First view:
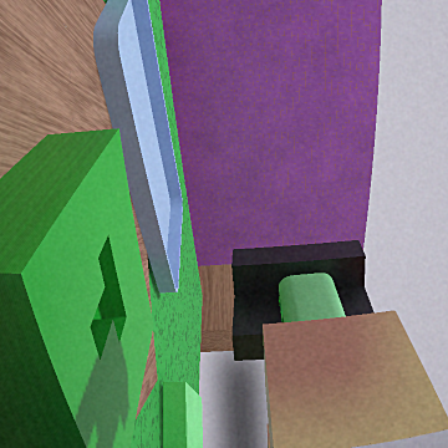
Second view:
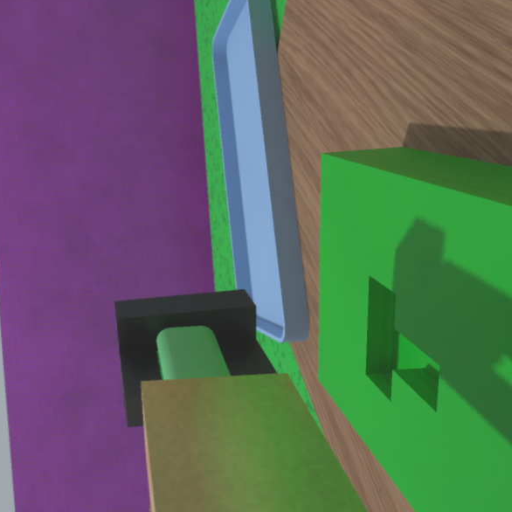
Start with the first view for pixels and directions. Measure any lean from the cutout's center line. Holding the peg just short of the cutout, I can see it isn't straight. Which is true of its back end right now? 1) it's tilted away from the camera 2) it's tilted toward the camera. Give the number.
2

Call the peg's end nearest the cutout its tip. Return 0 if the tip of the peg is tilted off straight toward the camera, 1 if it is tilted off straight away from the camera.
1

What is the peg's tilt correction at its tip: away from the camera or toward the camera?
The tip needs 2° toward the camera.

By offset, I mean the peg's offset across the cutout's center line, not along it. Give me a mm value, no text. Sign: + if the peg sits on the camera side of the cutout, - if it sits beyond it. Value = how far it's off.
1.6

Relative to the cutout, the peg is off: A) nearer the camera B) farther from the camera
A

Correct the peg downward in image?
No

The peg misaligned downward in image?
Yes

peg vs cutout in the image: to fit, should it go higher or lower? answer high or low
high
